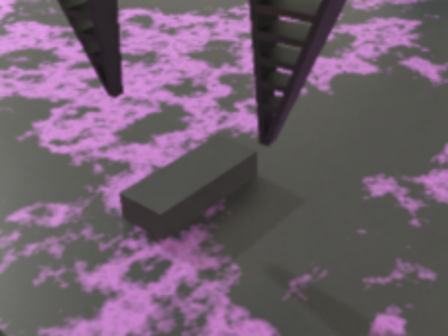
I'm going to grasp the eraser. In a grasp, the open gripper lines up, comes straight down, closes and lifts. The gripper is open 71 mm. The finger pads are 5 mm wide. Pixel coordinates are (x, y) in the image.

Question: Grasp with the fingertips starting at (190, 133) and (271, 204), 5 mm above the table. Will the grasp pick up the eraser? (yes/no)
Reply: yes
